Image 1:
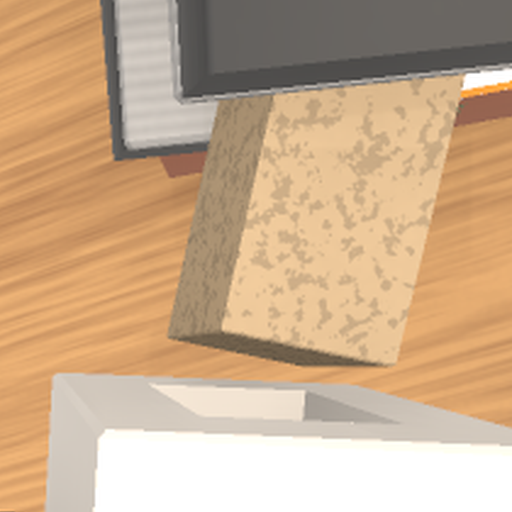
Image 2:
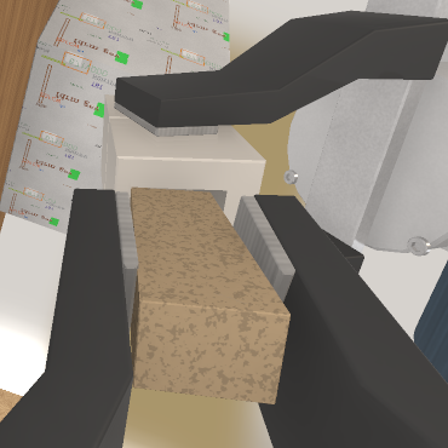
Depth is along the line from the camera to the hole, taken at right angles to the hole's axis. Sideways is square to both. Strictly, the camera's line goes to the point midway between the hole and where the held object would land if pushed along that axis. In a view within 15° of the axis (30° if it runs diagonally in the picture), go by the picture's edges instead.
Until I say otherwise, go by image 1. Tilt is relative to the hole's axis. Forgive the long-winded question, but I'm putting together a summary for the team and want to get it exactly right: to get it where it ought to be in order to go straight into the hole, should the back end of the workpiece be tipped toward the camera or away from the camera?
Toward
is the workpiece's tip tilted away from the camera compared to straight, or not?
no
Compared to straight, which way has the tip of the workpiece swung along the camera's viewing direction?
Toward the camera
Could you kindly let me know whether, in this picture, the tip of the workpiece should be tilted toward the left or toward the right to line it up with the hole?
The tip should be tilted toward the right.
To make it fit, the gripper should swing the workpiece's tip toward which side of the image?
Right
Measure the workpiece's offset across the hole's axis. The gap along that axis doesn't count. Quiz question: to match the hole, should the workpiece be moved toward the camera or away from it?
Toward it
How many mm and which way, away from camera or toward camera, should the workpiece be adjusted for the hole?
4 mm toward the camera.
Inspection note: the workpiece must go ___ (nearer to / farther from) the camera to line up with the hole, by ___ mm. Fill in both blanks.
Nearer to, 4 mm
